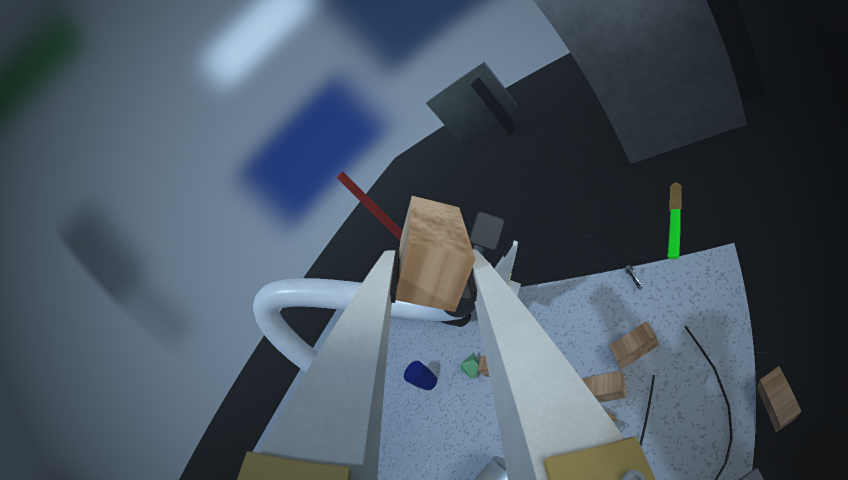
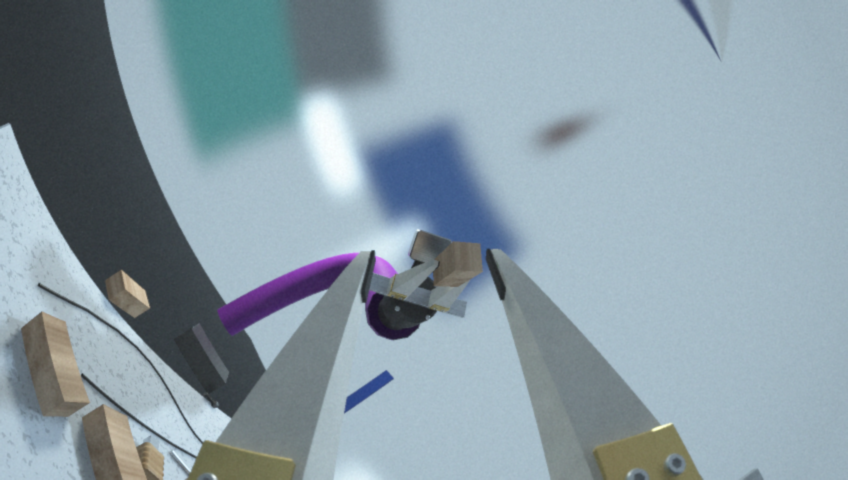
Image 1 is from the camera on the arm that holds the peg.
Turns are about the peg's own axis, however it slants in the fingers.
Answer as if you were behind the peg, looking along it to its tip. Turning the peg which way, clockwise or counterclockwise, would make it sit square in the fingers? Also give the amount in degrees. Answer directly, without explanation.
Counterclockwise, 15 degrees

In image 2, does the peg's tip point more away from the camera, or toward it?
Toward

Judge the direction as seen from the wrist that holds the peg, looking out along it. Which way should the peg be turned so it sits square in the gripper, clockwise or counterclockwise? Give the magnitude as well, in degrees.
Counterclockwise, 15 degrees
